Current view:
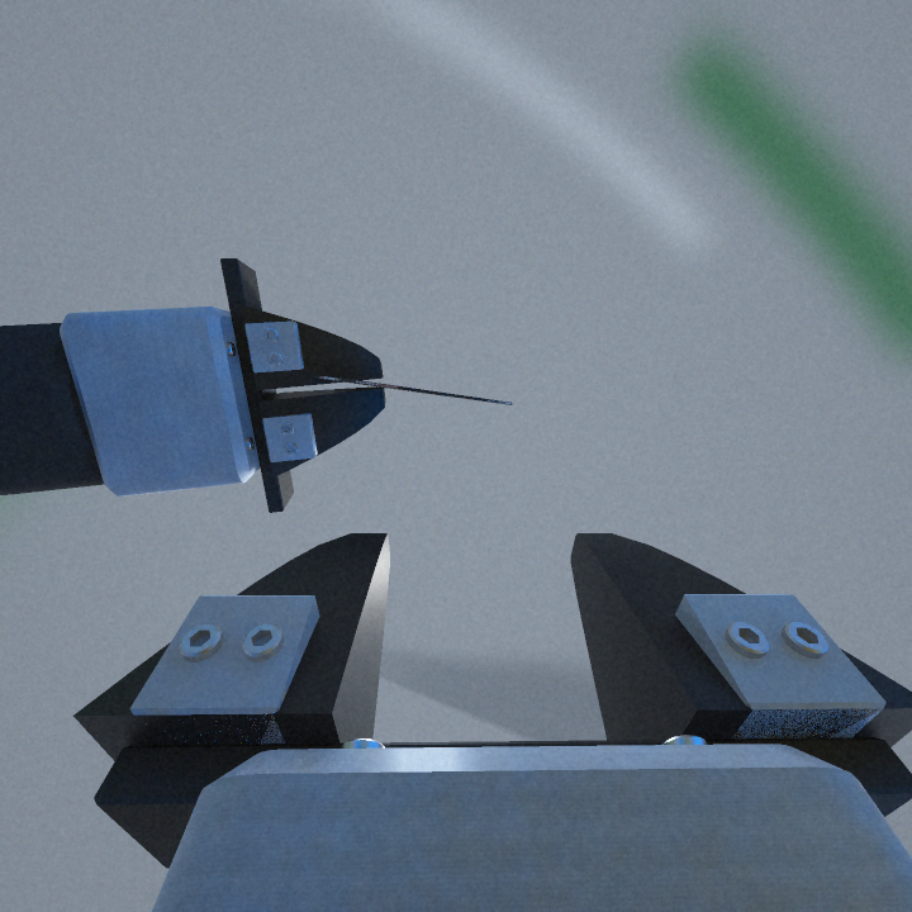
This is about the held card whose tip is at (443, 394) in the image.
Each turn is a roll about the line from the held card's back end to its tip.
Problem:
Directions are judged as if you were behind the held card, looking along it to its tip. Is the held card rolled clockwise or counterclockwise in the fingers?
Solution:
Counterclockwise

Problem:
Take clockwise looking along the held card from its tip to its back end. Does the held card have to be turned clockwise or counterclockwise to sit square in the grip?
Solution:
Counterclockwise

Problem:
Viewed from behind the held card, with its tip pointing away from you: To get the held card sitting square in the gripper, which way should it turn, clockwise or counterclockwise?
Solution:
Clockwise

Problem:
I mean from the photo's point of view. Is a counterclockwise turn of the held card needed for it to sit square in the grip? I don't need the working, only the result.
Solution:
Yes
